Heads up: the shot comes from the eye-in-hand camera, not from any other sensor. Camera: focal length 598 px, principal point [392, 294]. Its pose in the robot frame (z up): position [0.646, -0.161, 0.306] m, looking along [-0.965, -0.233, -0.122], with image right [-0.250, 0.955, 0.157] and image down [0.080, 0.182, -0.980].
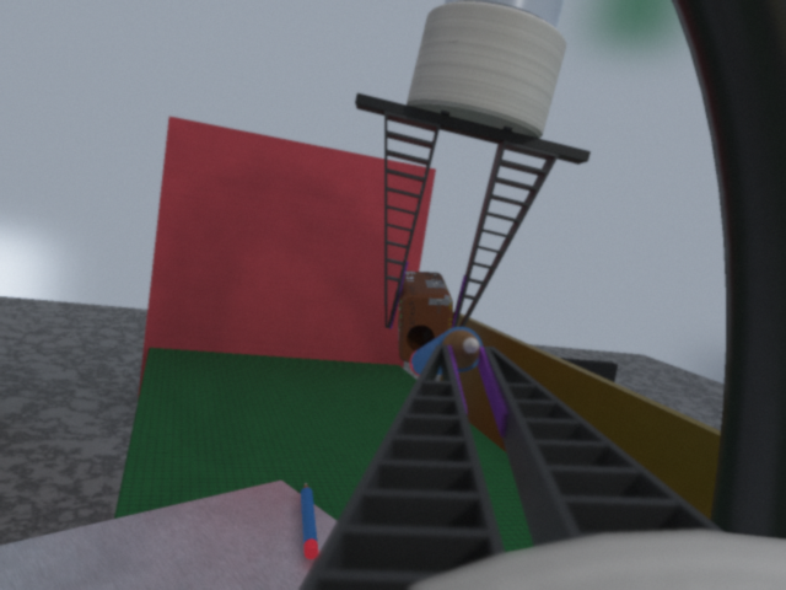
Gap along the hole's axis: 26.5 mm

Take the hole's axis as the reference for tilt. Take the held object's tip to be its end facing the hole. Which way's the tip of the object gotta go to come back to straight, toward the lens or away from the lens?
Toward

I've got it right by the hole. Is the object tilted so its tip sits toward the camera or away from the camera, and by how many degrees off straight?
Tip away from the camera, 20°

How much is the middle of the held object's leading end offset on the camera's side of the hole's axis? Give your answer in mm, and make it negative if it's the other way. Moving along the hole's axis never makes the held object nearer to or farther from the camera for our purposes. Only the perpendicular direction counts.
-4.7

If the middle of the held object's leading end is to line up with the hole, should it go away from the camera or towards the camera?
Towards

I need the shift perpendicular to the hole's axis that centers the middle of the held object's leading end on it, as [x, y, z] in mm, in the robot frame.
[0.6, -0.5, 4.7]
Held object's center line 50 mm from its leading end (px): [433, 358]
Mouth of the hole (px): [420, 338]

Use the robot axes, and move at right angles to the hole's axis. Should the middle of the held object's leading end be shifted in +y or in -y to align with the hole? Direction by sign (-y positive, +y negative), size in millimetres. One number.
0.5

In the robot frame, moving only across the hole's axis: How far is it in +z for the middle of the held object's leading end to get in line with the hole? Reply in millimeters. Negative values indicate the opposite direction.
4.7
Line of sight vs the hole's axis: 17°

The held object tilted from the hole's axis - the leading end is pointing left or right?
Left

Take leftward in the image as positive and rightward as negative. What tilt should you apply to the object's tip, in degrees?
-6°
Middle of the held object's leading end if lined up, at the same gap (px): [423, 353]

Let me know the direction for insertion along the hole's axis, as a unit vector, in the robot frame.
[-0.96, -0.27, 0.09]
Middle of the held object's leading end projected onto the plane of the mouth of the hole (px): [420, 347]
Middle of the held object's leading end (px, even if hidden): [422, 362]
